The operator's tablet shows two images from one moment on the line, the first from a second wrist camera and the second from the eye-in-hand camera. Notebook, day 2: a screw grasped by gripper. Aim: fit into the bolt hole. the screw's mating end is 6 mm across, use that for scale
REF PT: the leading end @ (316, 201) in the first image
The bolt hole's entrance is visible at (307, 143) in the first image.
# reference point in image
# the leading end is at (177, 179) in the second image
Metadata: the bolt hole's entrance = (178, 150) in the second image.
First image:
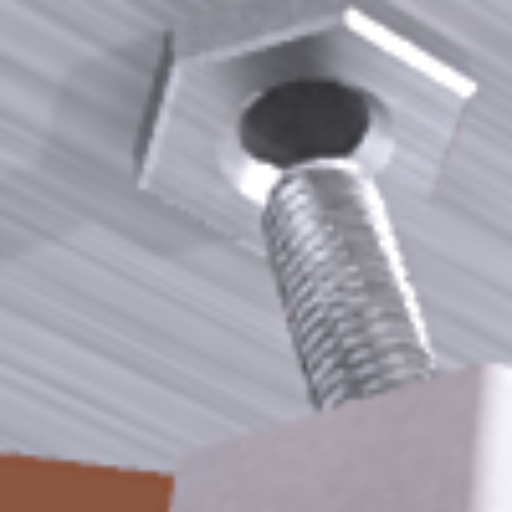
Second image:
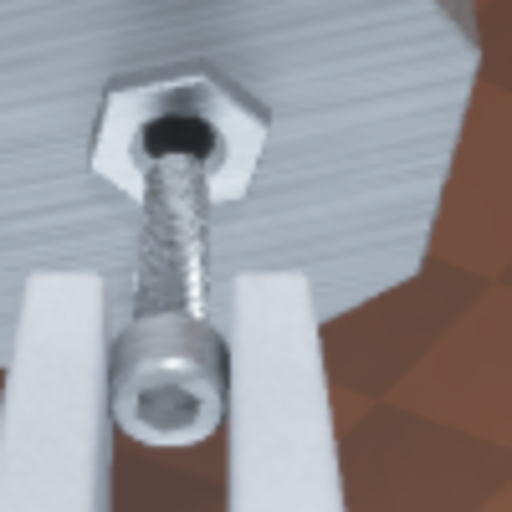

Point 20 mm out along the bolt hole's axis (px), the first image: (360, 470)
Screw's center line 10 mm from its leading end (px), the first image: (362, 352)
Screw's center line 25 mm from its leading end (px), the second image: (169, 374)
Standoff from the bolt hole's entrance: 4 mm
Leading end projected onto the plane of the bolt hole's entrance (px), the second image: (178, 149)
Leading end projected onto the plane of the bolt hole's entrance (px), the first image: (307, 142)

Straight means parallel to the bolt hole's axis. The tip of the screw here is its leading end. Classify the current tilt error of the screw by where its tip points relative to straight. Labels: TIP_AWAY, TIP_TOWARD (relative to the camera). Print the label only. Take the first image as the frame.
TIP_AWAY

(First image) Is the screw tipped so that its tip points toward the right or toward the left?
Its tip points toward the left.

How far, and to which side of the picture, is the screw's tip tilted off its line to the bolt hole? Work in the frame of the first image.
5.6° to the left
